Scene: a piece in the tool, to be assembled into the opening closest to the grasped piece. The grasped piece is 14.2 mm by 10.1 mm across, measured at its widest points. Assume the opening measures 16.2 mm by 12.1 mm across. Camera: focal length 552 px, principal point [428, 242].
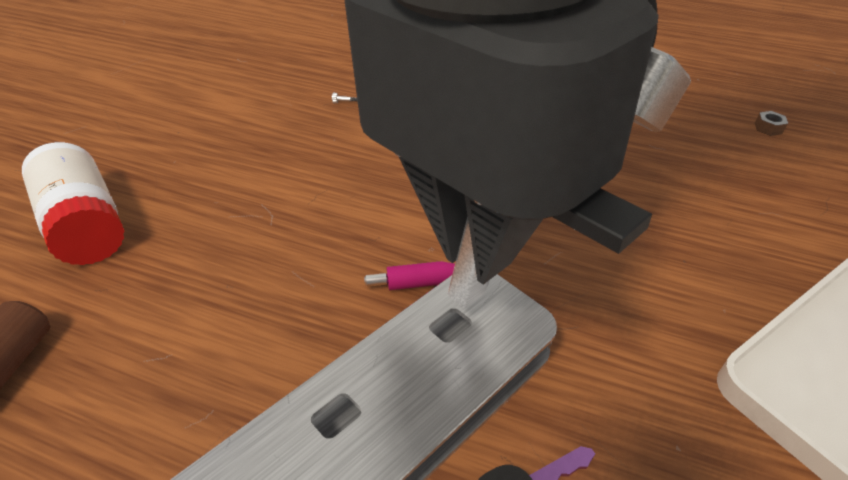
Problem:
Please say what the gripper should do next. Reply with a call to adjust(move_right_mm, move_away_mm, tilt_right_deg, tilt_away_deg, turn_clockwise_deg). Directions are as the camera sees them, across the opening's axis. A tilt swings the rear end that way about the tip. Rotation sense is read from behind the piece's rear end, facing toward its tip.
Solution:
adjust(-5.4, -7.1, -7, 3, -1)
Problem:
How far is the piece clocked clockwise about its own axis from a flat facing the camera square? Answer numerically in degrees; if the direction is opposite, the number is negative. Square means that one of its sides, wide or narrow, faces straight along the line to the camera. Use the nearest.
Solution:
30.8
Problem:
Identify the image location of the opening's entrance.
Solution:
[450, 325]
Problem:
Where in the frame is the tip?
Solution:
[466, 292]
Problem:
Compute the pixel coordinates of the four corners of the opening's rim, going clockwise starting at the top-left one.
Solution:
[426, 327], [453, 305], [474, 322], [447, 345]
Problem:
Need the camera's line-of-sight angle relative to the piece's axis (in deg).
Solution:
38.3
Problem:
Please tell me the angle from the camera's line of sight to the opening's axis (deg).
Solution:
37.4
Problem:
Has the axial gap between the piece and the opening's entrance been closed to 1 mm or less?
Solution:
no
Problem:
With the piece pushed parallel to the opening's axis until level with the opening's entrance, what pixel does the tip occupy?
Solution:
[464, 312]
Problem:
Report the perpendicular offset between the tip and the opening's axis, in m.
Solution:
0.0089
